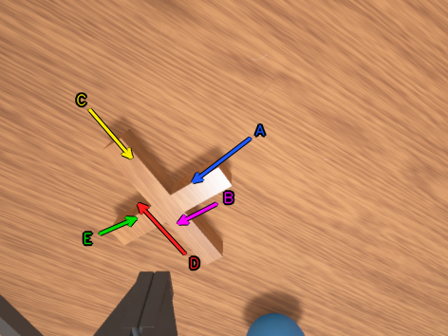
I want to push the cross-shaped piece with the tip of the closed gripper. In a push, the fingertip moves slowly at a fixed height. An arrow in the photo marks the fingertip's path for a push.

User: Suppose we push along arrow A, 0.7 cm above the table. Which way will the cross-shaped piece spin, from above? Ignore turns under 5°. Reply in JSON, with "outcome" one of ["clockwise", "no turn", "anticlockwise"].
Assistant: {"outcome": "no turn"}
